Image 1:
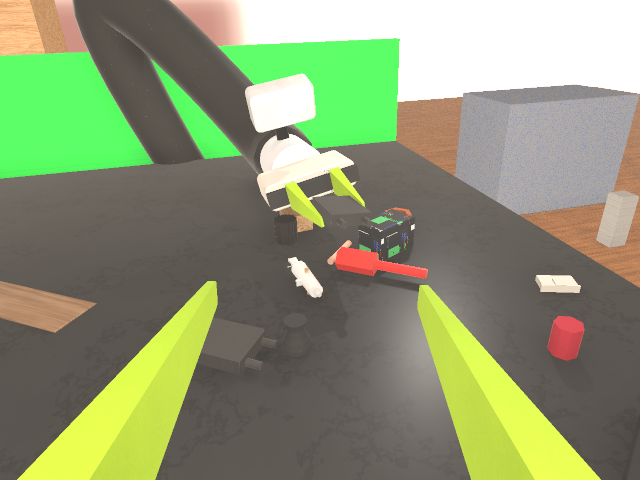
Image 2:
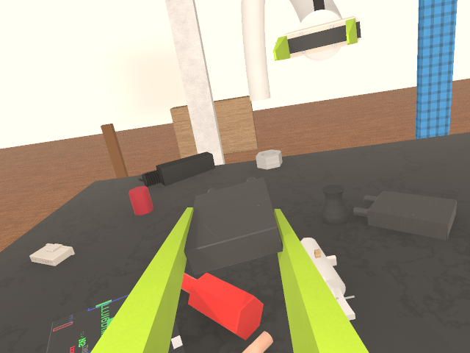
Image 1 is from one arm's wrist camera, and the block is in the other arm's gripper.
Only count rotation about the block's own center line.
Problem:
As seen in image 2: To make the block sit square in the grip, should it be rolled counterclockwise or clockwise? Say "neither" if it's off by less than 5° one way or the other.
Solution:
Clockwise

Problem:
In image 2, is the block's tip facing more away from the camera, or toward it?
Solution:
Away

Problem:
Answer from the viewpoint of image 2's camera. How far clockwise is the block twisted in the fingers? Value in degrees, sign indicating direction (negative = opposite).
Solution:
-17.6
